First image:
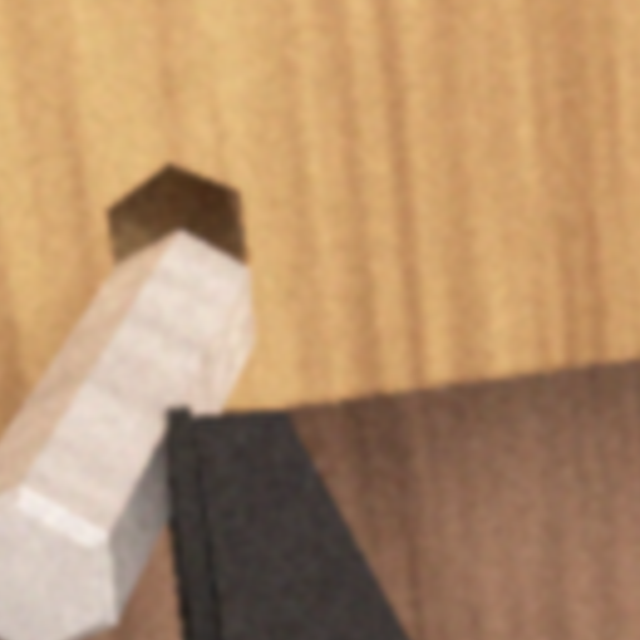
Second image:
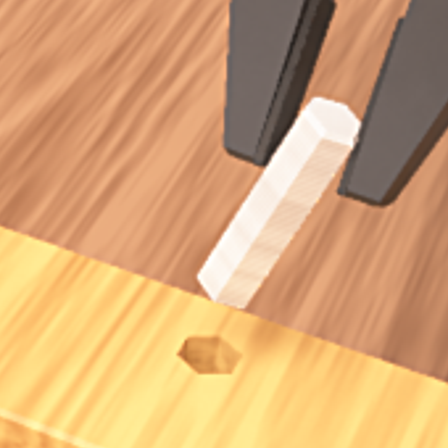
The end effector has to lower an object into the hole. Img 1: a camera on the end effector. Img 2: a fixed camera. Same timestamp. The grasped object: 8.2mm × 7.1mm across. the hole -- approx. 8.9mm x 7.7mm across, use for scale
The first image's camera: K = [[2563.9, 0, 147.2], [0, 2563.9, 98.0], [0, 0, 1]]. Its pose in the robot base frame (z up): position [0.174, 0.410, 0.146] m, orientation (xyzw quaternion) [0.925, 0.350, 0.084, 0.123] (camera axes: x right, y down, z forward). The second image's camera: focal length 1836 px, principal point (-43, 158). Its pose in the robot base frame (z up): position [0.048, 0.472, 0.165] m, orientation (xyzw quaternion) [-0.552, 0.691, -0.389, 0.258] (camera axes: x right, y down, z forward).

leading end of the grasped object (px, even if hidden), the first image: (187, 300)
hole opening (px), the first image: (177, 236)
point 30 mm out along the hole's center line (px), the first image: (230, 458)
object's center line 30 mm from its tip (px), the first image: (29, 573)
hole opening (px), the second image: (209, 354)
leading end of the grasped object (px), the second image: (224, 287)
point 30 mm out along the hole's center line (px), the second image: (246, 168)
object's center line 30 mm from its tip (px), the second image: (332, 122)
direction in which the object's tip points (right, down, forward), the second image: [-0.33, 0.69, 0.64]
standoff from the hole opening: 12.0 mm
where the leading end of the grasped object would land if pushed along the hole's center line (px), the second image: (210, 359)
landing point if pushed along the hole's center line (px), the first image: (169, 223)

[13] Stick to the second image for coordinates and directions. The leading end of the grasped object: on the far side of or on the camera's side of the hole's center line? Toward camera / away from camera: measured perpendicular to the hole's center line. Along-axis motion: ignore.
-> camera's side

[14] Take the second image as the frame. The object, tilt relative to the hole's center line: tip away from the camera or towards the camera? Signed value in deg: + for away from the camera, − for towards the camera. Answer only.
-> +5

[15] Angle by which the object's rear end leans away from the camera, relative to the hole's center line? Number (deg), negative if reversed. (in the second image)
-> -5
